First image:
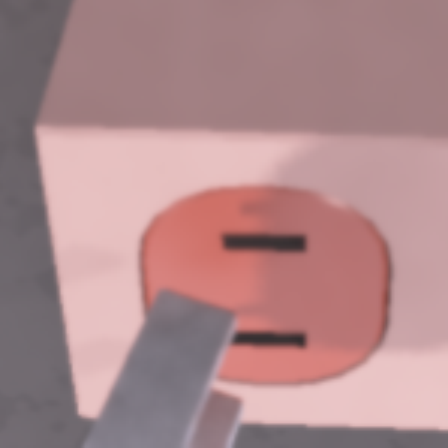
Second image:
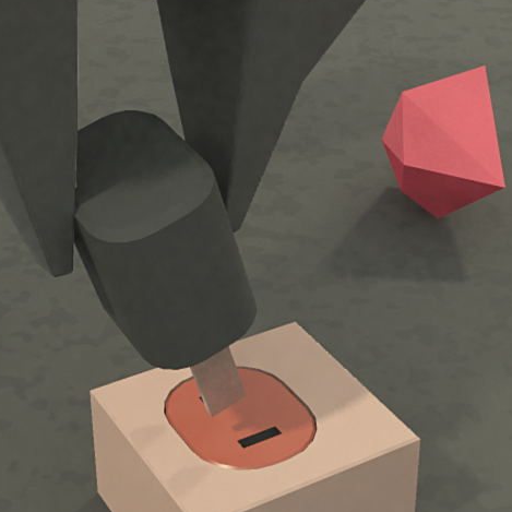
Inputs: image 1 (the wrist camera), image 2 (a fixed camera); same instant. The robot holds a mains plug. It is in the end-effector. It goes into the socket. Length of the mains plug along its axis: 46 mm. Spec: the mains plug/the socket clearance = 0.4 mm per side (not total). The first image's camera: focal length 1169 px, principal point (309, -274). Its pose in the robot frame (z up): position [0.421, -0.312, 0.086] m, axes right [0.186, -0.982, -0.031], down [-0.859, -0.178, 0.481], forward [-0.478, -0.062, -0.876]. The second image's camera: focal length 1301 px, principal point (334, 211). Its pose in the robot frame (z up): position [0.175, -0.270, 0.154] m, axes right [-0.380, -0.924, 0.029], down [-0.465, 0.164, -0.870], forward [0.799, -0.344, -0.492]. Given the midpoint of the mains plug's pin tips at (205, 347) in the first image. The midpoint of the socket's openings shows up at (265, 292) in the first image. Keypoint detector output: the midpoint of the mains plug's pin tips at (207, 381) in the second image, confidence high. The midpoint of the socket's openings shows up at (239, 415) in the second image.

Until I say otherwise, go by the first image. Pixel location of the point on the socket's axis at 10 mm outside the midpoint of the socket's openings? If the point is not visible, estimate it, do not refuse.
(256, 409)

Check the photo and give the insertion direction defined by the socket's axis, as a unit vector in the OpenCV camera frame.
[0.03, -0.48, 0.88]

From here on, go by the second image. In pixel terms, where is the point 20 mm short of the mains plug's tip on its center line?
(174, 295)

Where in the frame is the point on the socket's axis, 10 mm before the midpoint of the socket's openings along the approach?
(239, 364)

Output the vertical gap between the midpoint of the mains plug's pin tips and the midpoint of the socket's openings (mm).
6.8

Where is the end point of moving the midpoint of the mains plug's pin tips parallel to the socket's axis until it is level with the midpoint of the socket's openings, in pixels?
(208, 415)

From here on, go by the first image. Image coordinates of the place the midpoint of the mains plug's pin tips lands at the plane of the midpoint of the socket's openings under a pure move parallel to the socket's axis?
(213, 271)

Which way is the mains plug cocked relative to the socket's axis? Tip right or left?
right

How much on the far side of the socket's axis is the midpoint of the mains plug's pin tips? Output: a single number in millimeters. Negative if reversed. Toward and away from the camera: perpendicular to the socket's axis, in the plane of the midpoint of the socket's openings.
-2.2

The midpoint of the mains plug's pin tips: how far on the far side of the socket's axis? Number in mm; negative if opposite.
-2.2

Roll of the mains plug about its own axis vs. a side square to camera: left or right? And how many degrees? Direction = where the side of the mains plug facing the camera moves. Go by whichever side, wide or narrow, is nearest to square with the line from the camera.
15° left

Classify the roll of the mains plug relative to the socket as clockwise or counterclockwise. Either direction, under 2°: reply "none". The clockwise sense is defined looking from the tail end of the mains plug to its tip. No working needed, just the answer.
none

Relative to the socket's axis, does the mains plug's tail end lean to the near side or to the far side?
far side

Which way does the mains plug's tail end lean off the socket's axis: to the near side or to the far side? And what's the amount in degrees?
6° to the far side
